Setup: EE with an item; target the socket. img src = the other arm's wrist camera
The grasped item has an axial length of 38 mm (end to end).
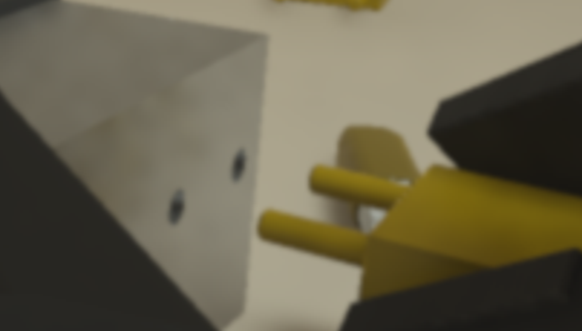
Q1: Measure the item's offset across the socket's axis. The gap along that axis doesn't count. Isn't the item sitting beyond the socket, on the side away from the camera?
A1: Yes
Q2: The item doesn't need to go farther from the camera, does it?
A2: No, it doesn't.
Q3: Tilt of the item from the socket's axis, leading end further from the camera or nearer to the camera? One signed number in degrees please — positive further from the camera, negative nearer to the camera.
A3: -3
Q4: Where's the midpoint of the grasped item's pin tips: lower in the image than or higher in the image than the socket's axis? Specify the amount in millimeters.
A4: Higher, 0.7 mm
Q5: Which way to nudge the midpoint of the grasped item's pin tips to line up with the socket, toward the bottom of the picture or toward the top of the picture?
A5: Down
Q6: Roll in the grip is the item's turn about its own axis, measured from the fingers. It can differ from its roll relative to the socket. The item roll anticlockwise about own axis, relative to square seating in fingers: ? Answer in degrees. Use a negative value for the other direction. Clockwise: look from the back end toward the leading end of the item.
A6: -26
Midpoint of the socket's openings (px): [209, 185]
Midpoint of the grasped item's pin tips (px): [287, 199]
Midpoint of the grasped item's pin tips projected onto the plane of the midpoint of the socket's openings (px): [215, 182]
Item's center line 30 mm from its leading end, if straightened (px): [518, 255]
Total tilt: 3°
